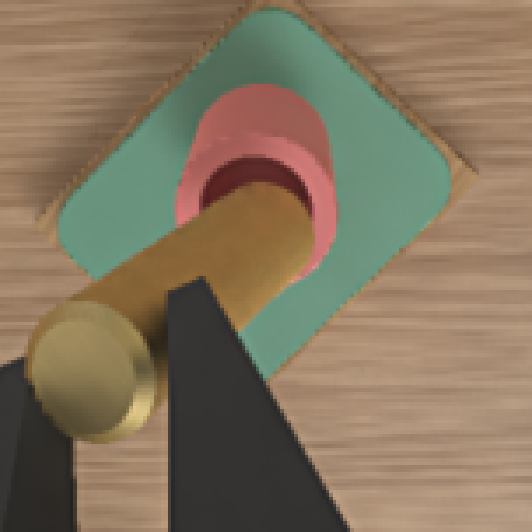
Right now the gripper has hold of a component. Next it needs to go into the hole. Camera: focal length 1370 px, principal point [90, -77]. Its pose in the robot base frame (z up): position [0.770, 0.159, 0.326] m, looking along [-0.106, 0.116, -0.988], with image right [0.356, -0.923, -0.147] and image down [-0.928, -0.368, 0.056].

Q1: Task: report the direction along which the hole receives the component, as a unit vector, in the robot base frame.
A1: [0.00, 0.00, -1.00]
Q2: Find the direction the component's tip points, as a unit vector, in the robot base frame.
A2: [0.07, -0.26, -0.96]
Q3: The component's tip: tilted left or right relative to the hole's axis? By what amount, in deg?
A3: Right, 16 degrees
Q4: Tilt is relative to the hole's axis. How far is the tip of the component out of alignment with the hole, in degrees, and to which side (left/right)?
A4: 16 degrees, right
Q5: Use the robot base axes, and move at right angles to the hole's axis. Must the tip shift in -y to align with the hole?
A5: No
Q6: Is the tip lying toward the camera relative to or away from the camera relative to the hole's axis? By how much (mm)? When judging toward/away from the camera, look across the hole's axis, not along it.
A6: Away, 2 mm
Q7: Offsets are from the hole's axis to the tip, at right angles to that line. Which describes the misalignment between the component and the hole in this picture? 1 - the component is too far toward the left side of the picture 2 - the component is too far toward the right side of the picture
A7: 2
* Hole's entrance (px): [255, 211]
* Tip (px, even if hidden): [267, 230]
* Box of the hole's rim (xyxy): [199, 155, 312, 267]
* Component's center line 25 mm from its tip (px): [224, 264]
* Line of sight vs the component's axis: 22 degrees
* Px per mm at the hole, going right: 5.3
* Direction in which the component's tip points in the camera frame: [0.41, -0.03, 0.91]
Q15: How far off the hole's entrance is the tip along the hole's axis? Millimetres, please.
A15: Hard to tell at this size: about 0 to 11 mm. A closer look would help.
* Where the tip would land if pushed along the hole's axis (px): [268, 220]
